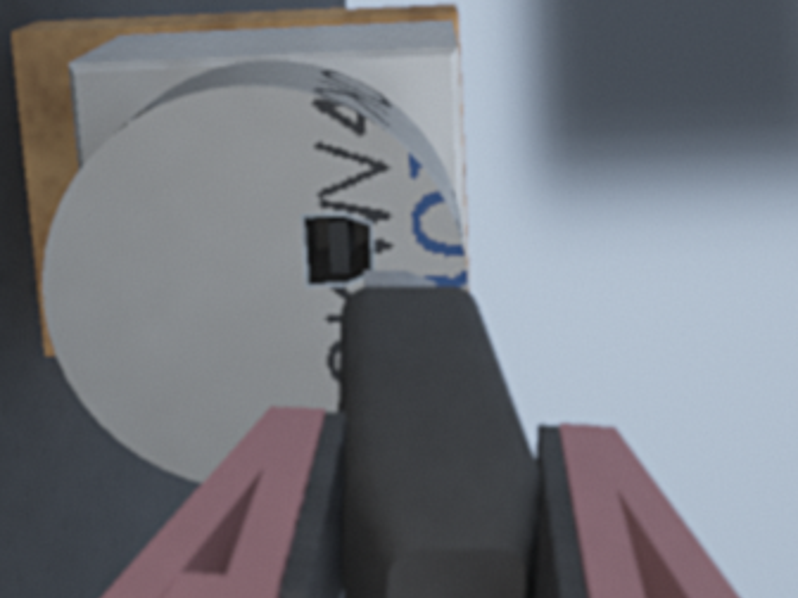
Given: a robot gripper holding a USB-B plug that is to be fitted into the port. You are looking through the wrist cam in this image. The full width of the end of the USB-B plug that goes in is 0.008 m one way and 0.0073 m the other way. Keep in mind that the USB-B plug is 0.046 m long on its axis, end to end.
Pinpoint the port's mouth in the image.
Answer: (338, 249)

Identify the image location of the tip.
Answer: (398, 307)

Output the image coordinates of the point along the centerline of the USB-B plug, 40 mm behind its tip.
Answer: (443, 557)

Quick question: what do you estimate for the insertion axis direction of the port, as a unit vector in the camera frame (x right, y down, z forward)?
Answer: [0.00, -0.15, 0.99]

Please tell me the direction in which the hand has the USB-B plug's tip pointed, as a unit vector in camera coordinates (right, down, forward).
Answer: [-0.08, -0.15, 0.99]

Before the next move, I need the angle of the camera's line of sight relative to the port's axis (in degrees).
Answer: 21 degrees

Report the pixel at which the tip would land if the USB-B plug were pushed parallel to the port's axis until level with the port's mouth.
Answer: (400, 252)

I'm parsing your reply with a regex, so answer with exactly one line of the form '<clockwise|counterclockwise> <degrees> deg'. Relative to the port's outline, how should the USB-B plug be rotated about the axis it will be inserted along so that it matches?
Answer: counterclockwise 5 deg

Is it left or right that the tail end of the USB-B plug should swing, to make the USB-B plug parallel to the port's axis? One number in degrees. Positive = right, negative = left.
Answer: -5
